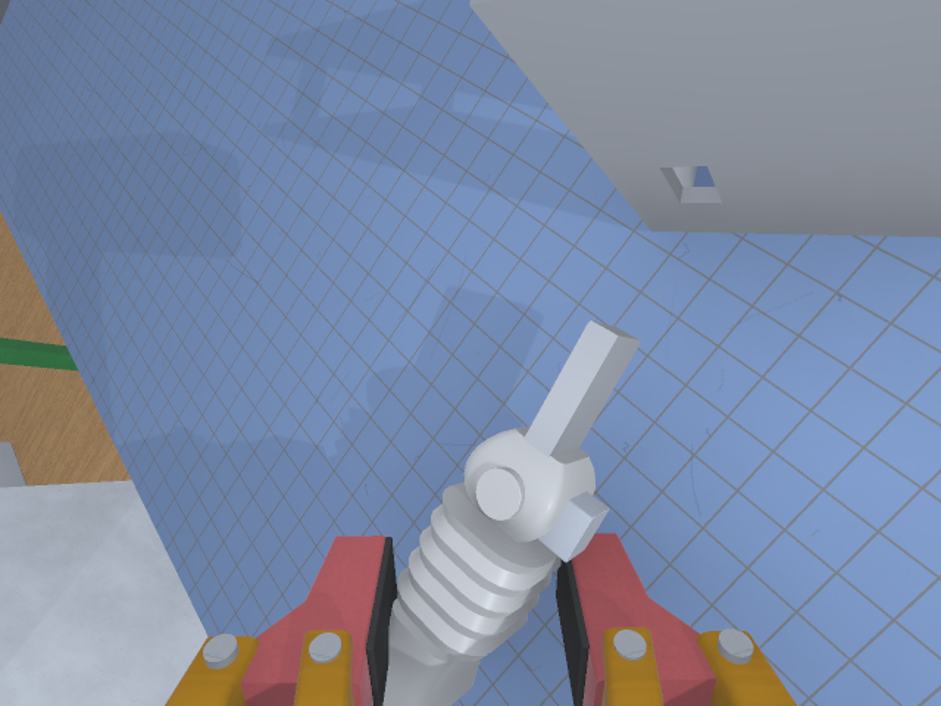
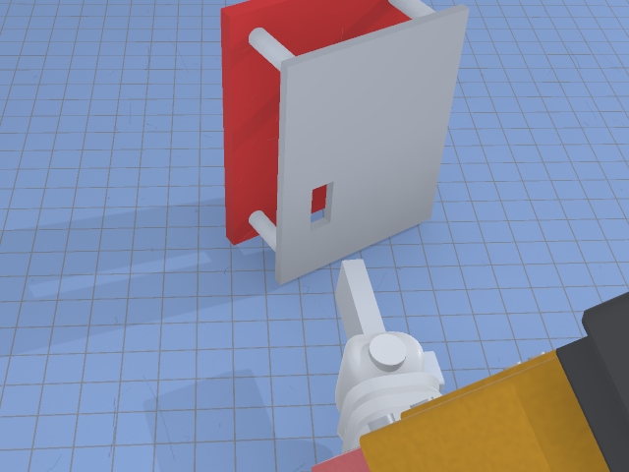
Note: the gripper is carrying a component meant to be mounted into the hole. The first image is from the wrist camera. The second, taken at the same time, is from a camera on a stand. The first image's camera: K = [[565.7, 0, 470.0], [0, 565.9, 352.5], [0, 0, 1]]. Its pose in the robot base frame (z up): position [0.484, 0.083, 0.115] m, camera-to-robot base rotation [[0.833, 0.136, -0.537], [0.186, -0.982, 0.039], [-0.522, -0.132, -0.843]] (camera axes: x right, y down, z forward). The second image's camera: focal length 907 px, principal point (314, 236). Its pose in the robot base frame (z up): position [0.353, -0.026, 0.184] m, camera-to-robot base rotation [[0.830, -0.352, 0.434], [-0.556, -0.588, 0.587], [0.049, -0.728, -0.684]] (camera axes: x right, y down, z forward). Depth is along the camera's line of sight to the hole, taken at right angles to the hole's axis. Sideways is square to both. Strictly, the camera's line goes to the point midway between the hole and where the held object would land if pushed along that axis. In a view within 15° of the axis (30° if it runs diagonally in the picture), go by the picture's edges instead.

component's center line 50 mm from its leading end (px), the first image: (481, 568)
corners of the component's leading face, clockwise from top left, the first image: (591, 320), (615, 326), (640, 340), (618, 335)

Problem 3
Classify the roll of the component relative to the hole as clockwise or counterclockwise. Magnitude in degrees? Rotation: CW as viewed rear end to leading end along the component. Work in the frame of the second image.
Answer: clockwise, 1.8°

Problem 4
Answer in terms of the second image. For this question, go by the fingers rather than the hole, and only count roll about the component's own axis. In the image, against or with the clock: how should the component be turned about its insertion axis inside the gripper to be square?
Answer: with the clock

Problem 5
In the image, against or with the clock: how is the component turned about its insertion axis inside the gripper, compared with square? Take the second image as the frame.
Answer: against the clock
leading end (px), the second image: (348, 276)
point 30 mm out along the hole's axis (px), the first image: (659, 374)

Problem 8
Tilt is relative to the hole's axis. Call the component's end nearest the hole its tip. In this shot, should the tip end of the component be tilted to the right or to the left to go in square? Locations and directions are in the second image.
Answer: It should be tilted to the left.

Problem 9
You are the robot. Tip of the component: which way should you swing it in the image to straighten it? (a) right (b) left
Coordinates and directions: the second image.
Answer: b
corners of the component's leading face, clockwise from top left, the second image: (342, 260), (361, 258), (354, 291), (335, 293)
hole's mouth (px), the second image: (321, 206)
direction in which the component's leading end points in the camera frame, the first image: [0.44, -0.87, -0.23]
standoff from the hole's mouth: 23.9 mm
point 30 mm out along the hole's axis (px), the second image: (390, 276)
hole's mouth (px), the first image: (692, 186)

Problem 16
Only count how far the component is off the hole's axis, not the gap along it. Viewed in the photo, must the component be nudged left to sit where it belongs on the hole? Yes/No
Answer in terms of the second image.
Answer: No
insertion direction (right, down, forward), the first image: [0.19, -0.98, 0.04]
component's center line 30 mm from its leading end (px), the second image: (378, 378)
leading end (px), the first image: (616, 330)
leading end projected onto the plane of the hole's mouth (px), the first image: (642, 189)
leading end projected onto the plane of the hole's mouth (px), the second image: (295, 220)
